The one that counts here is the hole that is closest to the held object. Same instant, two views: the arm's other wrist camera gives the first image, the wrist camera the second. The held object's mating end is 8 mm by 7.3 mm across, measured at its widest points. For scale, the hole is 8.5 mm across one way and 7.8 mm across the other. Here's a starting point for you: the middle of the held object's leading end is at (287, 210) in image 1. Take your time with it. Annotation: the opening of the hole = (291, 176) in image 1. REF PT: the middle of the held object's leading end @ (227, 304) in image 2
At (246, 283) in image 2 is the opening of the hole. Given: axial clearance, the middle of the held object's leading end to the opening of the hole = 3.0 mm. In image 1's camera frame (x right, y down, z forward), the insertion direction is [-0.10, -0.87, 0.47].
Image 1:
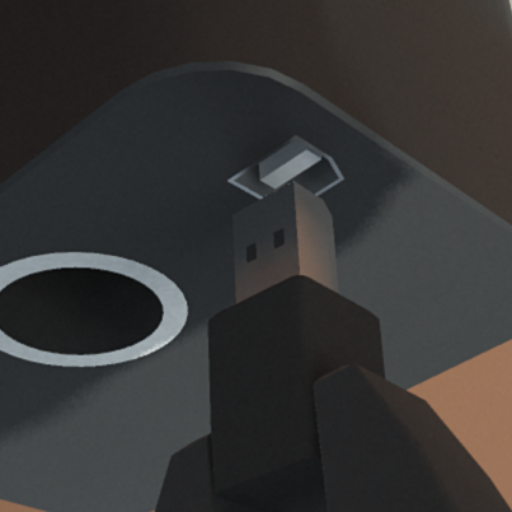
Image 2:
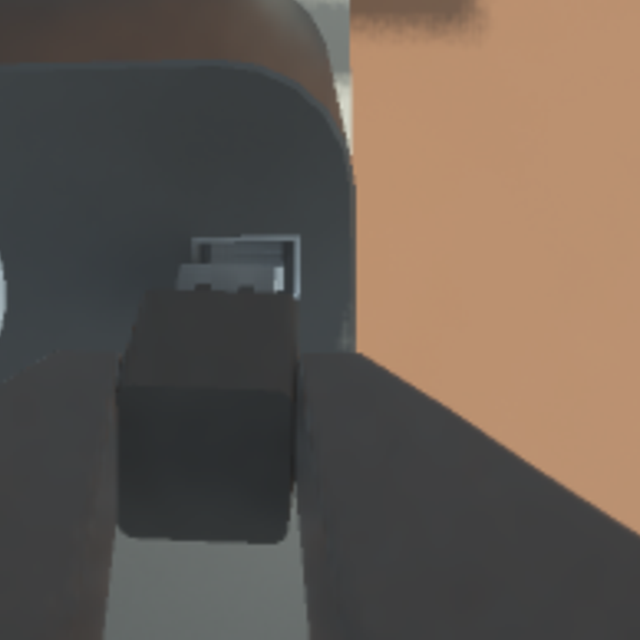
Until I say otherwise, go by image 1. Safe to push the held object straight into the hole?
Not yet. Turn the held object 2° counterclockwise, as seen from its rear end. Move the held object 0.8 mm right and 1.6 mm toward the camera. Then slide it straight in.
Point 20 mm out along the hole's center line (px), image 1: (309, 351)
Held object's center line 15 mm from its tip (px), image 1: (295, 344)
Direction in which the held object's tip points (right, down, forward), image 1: [-0.08, -0.89, 0.45]
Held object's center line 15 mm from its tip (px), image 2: (216, 377)
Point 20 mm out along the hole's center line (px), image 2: (245, 377)
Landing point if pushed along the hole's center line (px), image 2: (228, 291)
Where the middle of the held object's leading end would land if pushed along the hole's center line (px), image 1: (284, 186)
